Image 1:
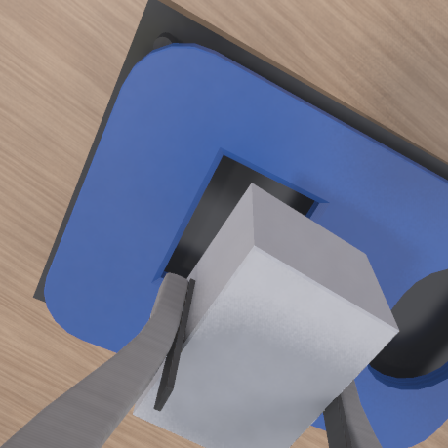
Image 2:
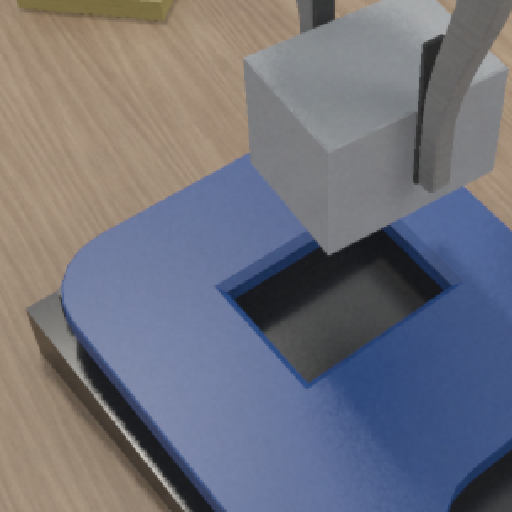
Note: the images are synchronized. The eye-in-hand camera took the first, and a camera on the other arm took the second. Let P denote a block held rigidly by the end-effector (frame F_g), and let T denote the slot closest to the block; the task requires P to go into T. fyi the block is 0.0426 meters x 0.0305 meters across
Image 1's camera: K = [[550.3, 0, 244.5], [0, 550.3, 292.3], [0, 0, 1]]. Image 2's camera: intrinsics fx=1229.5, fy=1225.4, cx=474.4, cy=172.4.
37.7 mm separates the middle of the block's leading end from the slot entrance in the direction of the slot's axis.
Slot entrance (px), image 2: (341, 284)
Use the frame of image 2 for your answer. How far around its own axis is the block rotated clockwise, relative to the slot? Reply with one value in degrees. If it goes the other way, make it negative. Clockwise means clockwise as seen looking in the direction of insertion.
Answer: 5
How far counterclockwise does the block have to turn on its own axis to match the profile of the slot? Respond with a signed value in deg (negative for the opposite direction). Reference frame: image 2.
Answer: 5
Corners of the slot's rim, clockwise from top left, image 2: (226, 287), (370, 200), (453, 280), (308, 378)
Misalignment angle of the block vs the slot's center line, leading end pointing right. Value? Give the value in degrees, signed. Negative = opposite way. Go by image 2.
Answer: 1
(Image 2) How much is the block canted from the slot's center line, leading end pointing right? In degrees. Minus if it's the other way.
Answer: 1
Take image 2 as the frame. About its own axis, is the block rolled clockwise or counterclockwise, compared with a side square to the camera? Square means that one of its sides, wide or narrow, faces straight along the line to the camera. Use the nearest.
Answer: Counterclockwise
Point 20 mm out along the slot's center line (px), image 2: (343, 233)
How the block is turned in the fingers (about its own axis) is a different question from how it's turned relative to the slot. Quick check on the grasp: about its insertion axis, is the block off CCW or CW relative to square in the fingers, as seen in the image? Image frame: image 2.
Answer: CW
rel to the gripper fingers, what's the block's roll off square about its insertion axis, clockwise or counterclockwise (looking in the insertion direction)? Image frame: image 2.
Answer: clockwise
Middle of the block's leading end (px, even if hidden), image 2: (373, 167)
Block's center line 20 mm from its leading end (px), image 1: (258, 340)
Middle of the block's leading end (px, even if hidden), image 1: (256, 290)
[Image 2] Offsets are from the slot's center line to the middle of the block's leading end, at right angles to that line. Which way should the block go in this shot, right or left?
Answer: It should go left.
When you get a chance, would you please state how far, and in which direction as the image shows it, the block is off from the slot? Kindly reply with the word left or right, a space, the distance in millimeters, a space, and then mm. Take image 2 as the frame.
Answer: right 5 mm
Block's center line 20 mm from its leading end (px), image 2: (375, 102)
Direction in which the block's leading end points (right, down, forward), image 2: [-0.09, 0.67, 0.74]
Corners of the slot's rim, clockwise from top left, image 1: (223, 156), (320, 205), (249, 318), (159, 280)
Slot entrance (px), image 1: (237, 244)
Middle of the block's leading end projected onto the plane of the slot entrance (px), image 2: (365, 268)
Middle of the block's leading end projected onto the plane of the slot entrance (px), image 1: (249, 224)
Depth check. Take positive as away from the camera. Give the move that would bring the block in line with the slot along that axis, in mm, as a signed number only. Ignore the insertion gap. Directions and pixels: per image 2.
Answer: -5
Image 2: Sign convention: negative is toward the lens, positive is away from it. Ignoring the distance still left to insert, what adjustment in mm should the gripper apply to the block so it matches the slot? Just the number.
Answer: -5
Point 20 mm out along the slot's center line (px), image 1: (239, 277)
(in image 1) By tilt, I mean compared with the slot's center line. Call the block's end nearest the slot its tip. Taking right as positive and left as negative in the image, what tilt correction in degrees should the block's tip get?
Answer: -2°
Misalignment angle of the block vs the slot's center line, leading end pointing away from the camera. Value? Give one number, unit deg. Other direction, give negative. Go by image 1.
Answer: 1
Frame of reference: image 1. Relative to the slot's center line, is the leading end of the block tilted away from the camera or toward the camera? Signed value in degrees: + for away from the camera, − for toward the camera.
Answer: 1
